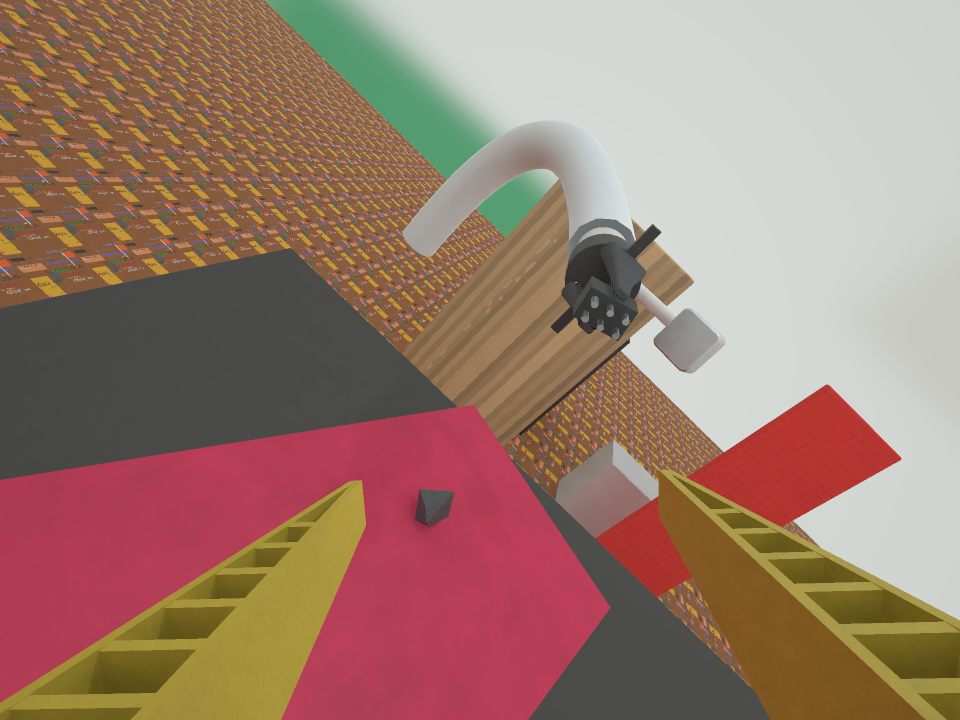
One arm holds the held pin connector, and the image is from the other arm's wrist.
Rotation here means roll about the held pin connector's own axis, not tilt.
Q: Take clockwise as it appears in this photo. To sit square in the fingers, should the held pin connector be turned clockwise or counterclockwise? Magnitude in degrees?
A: 12° clockwise
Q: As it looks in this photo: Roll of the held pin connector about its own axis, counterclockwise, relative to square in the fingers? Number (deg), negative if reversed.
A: 12
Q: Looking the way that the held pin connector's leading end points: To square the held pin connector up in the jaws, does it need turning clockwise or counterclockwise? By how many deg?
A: 12° counterclockwise
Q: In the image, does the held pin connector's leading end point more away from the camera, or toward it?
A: Toward
